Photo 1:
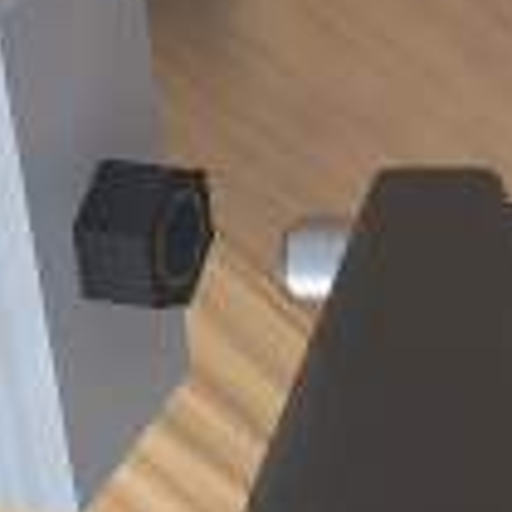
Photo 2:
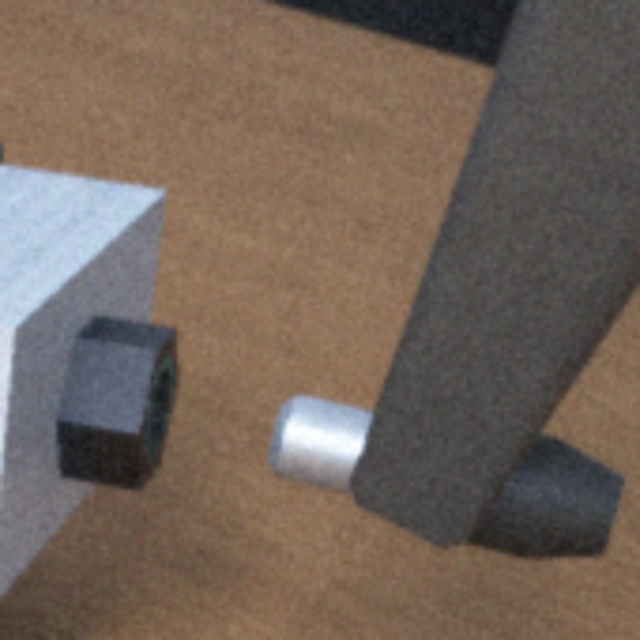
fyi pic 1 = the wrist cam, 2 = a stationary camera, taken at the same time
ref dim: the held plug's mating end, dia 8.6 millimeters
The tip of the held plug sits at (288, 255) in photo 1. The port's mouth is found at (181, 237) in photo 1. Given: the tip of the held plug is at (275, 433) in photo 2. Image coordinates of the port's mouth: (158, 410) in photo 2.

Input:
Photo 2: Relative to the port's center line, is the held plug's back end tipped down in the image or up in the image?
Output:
Down

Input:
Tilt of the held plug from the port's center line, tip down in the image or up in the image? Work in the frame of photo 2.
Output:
Up

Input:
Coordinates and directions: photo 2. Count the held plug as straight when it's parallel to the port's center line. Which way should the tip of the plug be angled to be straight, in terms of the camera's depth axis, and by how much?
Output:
Away from the camera, 4°

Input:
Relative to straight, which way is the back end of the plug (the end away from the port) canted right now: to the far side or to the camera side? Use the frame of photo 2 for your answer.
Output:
Far side

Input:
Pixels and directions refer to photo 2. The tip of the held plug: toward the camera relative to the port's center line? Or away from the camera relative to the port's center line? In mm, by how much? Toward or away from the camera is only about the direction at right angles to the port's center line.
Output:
0.6 mm toward

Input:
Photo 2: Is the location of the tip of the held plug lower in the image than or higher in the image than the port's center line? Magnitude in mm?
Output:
0.3 mm lower

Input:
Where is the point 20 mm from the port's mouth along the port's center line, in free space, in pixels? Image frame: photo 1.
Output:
(355, 259)

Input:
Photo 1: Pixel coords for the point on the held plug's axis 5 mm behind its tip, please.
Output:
(333, 257)

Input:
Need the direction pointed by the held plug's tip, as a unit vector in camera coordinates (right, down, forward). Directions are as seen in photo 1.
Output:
[-0.97, 0.01, 0.26]

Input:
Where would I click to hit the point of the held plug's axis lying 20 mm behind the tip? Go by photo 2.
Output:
(470, 481)

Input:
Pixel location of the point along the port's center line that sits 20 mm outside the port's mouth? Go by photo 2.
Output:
(351, 443)

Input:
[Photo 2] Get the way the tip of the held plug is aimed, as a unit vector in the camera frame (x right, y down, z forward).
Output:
[-0.95, -0.26, 0.18]

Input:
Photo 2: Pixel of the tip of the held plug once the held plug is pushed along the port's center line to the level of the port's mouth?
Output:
(157, 412)

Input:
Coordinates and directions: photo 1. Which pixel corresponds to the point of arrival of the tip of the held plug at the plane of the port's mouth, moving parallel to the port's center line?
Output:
(182, 242)

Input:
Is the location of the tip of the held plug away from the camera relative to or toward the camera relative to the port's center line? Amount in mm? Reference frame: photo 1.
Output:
0.4 mm away
